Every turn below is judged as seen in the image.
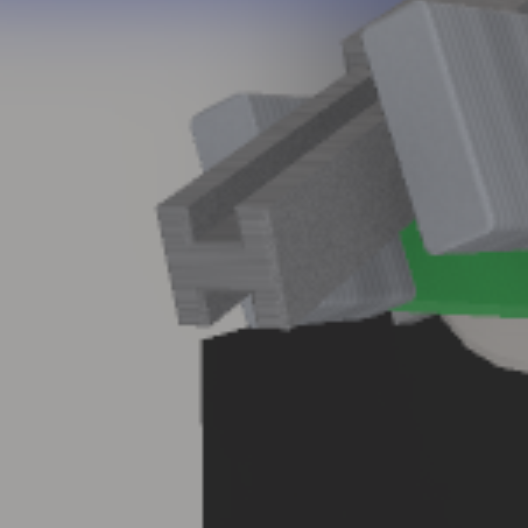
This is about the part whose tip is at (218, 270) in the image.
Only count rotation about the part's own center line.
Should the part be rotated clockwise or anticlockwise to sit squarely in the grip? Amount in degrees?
21.9 degrees anticlockwise
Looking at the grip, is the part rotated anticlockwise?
No
